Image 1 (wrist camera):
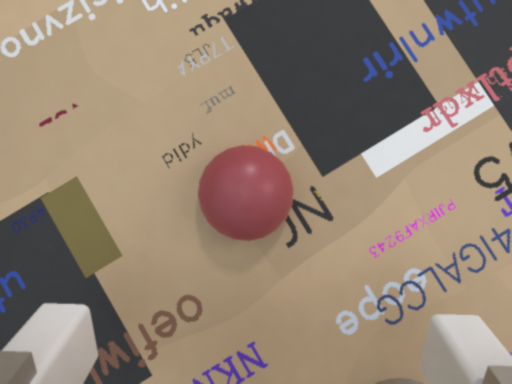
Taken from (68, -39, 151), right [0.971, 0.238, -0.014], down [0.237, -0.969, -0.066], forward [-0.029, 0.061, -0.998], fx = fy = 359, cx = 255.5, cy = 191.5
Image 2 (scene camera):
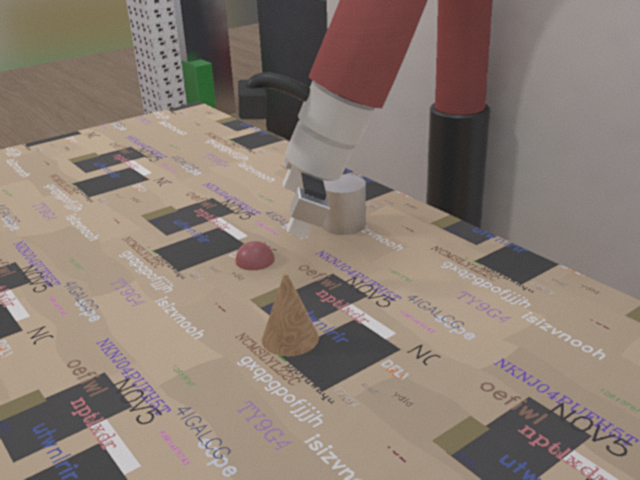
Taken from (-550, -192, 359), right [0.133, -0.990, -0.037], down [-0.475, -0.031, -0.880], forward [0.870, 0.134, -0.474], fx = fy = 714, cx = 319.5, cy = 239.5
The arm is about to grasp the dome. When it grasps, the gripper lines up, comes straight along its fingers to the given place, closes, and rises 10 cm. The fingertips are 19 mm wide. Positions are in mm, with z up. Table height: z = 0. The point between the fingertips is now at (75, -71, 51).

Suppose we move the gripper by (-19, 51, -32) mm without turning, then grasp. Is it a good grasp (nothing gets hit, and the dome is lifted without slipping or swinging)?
No.

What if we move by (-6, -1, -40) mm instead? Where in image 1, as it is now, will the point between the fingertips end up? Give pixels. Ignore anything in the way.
(242, 298)

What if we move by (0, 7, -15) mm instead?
(263, 296)

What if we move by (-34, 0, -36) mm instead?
(170, 280)

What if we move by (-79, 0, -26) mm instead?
(38, 255)

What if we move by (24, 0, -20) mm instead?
(331, 333)
